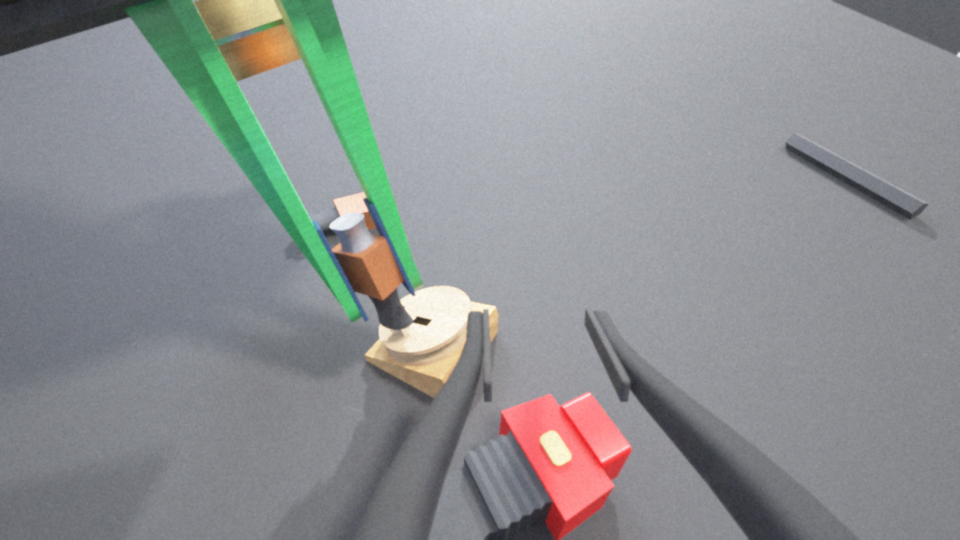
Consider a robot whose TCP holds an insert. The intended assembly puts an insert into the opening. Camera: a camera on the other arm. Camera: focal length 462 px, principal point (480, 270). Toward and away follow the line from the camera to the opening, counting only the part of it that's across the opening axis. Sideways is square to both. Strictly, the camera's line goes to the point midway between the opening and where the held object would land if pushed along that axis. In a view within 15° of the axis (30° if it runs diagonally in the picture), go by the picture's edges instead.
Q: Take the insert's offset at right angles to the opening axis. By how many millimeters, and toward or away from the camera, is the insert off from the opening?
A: 1 mm toward the camera.

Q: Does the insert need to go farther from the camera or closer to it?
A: Farther from the camera, by 1 mm.

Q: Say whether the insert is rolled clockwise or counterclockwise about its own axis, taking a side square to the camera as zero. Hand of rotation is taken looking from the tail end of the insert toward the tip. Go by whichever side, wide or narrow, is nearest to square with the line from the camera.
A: Counterclockwise

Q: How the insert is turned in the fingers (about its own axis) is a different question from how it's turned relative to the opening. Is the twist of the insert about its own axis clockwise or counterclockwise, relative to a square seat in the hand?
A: Counterclockwise

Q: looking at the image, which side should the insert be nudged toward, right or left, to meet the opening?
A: right

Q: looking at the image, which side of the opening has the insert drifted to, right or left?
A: left

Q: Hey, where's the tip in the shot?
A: (400, 331)

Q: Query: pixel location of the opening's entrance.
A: (421, 321)

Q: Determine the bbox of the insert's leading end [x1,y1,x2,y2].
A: [391, 325, 410, 336]

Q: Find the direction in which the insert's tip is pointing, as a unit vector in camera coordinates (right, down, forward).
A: [0.26, 0.79, 0.55]

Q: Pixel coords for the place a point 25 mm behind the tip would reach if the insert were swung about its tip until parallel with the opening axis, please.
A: (378, 284)

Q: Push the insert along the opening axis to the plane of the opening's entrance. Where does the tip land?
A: (401, 332)

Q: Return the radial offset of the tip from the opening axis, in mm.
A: 10
